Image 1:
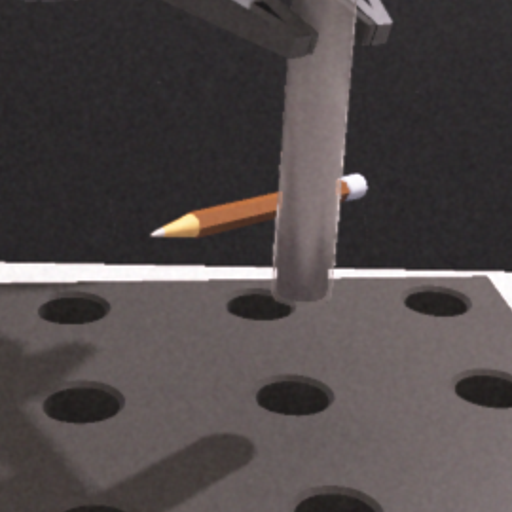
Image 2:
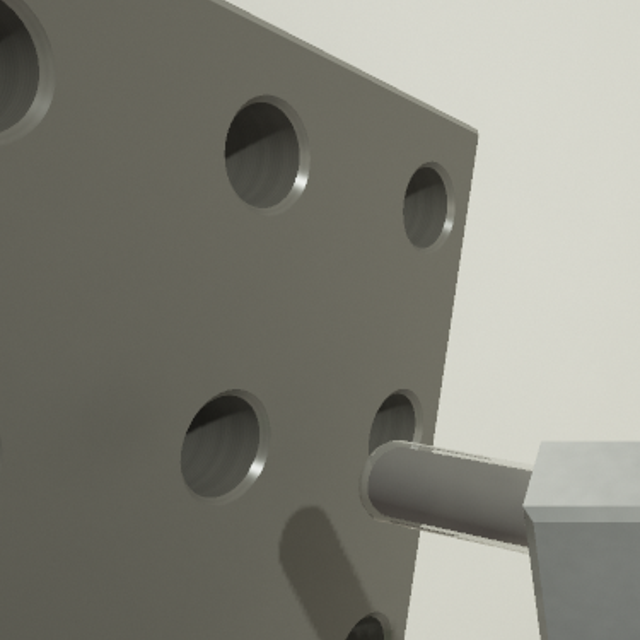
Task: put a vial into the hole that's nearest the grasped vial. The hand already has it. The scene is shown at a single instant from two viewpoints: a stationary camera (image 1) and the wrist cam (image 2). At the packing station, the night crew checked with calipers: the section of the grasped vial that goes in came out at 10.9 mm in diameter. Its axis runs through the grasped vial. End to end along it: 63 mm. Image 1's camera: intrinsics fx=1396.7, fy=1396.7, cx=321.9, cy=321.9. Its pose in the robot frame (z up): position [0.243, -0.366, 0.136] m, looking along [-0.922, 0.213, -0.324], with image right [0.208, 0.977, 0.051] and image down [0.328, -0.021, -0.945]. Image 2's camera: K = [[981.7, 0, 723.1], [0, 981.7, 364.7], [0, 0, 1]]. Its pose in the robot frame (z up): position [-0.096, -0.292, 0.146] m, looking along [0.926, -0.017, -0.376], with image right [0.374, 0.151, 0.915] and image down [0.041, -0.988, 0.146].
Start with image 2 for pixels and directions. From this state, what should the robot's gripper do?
Swing the vial's rear end 8 degrees away from the camera, pivoting on its tip. Shift the vial 3.9 mm toward the camera. Then guide it straight in.
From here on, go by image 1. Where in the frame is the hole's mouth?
(292, 394)
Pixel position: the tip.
(300, 298)
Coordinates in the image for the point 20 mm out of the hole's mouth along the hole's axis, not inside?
(299, 299)
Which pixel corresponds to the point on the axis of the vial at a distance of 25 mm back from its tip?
(311, 162)
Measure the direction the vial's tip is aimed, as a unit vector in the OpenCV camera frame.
[-0.08, 0.95, 0.32]
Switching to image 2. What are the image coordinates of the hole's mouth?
(228, 447)
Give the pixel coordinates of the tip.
(385, 479)
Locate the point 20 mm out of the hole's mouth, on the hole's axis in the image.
(355, 474)
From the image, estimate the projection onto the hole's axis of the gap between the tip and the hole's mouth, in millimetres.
22.0
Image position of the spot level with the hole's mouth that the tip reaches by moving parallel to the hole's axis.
(248, 451)
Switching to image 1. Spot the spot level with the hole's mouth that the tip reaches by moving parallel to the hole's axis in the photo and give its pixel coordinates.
(292, 404)
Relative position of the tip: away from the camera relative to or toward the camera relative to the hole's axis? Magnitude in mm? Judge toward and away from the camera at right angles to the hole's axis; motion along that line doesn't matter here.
3.9 mm toward
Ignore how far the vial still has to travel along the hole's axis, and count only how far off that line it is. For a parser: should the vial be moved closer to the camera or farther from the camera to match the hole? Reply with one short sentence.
It should be moved farther from the camera.
